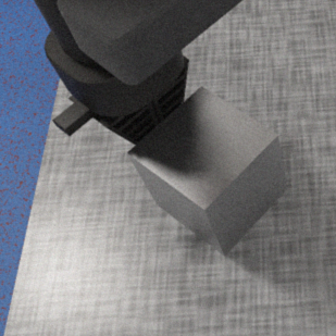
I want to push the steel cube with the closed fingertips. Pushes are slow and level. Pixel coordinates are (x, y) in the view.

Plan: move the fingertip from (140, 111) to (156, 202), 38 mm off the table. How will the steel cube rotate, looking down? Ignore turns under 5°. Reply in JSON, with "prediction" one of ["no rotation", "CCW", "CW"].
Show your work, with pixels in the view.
In the view, it goes mostly down.
The center of mass is at (213, 172). Projected to the push's height, it's at (209, 163).
The push's line passes left of the center of mass.
Pushing down, left of the center of mass, turns it counterclockwise.
Answer: {"prediction": "CCW"}
